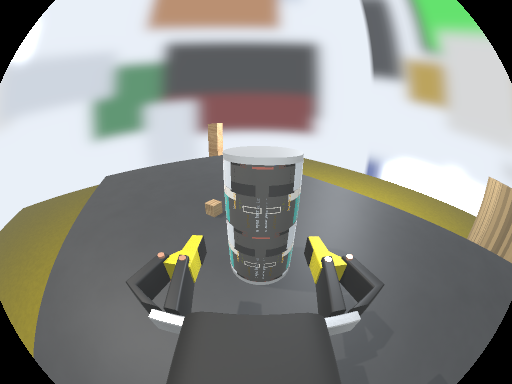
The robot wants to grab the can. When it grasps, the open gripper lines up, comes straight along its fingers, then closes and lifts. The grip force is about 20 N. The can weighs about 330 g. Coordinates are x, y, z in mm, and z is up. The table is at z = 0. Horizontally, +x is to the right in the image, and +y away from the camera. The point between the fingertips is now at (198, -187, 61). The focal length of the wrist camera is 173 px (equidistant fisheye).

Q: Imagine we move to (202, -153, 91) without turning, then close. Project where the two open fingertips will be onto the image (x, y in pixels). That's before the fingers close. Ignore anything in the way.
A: (216, 189) and (304, 190)

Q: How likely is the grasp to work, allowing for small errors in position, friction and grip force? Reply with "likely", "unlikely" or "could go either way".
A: likely

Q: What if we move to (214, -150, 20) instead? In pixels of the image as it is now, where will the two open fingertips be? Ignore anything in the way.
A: (234, 252) and (305, 251)

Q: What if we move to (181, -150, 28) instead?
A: (202, 245) and (275, 247)

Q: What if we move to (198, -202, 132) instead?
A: (183, 148) and (329, 150)

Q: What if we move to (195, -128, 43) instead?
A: (217, 222) and (286, 223)

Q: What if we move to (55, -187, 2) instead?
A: (107, 267) and (152, 281)

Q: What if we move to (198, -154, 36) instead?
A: (217, 243) and (293, 244)

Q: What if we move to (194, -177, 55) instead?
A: (204, 242) and (296, 243)
